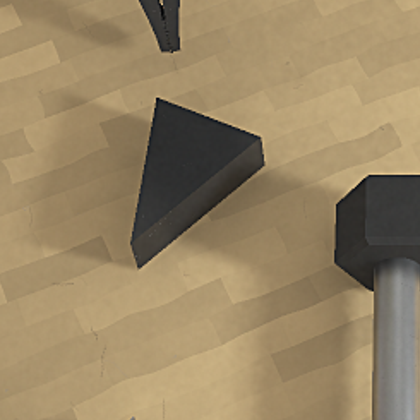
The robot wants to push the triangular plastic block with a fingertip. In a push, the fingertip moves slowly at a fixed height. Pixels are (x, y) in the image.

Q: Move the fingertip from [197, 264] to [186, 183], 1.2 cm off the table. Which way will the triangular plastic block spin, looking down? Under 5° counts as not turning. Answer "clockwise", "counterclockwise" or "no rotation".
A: clockwise
